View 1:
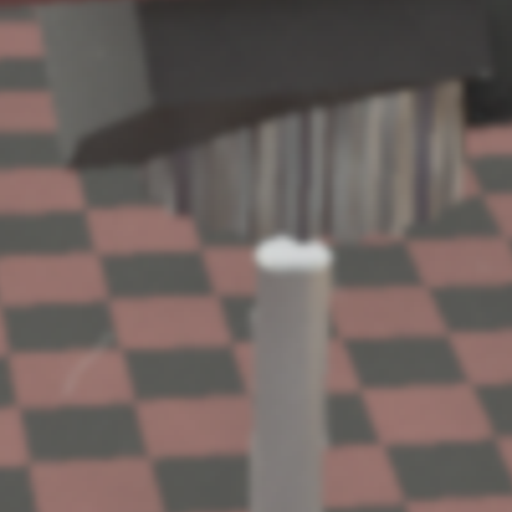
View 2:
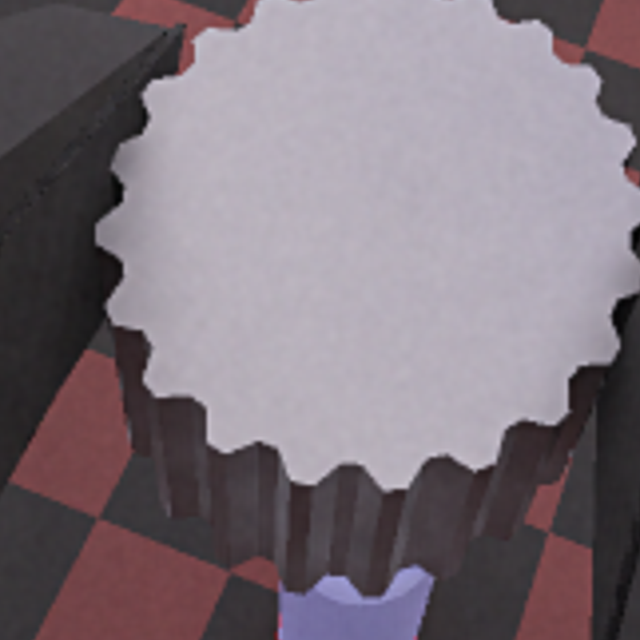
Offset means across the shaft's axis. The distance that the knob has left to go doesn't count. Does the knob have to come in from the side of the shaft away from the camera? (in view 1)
No
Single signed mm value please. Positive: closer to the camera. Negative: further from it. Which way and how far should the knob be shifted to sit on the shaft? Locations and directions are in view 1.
-6
